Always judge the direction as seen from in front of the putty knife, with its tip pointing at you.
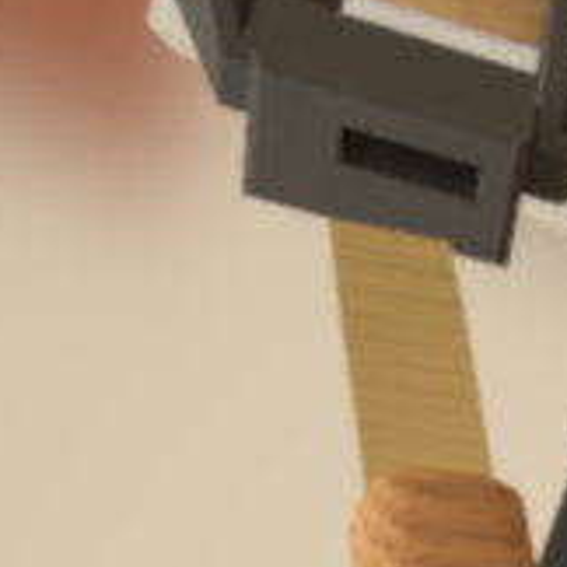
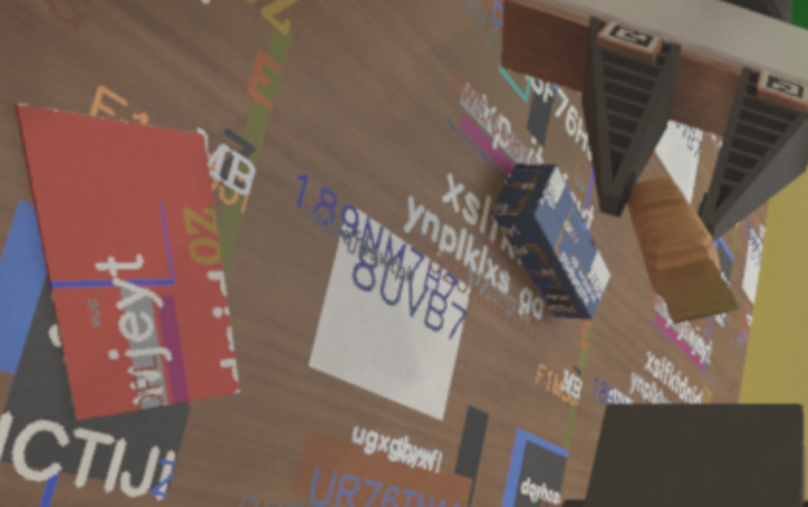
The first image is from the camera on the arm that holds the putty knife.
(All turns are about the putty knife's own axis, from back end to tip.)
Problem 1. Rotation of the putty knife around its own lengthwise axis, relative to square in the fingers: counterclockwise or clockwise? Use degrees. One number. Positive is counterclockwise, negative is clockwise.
25

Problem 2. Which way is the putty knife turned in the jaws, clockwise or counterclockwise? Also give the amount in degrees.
counterclockwise, 25 degrees

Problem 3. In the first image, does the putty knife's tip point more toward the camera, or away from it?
away
